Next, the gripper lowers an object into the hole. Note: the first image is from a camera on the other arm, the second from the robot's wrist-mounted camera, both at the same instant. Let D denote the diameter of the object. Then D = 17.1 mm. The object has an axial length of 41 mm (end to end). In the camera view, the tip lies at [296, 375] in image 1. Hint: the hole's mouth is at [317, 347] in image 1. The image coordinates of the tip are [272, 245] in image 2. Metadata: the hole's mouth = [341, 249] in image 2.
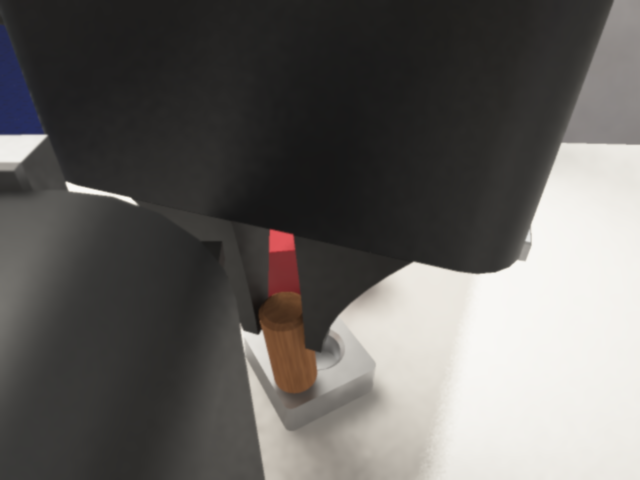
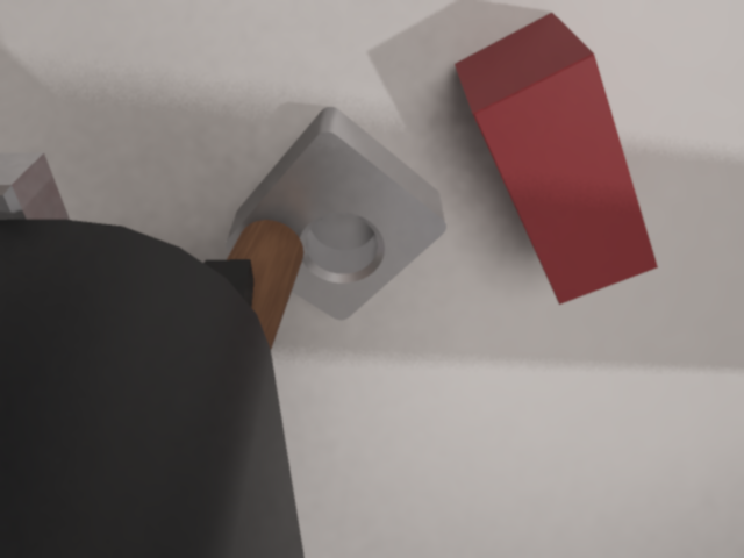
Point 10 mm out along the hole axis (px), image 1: [318, 331]
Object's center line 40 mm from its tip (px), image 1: [283, 310]
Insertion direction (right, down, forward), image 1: [-0.02, 0.78, 0.62]
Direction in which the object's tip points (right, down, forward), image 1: [0.07, 0.74, 0.67]
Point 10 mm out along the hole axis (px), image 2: [340, 271]
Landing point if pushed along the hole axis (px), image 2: [273, 240]
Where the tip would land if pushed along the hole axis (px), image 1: [296, 379]

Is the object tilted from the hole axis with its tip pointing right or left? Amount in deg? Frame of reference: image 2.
Right, 6°

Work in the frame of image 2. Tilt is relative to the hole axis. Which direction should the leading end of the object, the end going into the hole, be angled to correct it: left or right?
left

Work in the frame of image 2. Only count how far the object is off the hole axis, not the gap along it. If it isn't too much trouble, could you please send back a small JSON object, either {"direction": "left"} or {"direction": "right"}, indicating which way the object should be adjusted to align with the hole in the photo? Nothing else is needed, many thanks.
{"direction": "right"}

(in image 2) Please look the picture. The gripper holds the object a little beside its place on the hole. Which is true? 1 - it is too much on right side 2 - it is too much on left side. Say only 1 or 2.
2

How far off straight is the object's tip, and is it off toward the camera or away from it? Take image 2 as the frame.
3°, away from the camera

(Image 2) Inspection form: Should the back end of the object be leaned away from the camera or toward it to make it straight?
The back end should be leaned 3° away from the camera.

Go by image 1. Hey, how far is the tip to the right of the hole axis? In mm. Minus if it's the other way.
-8.7

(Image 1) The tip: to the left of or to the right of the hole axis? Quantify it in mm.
Left, 8.7 mm
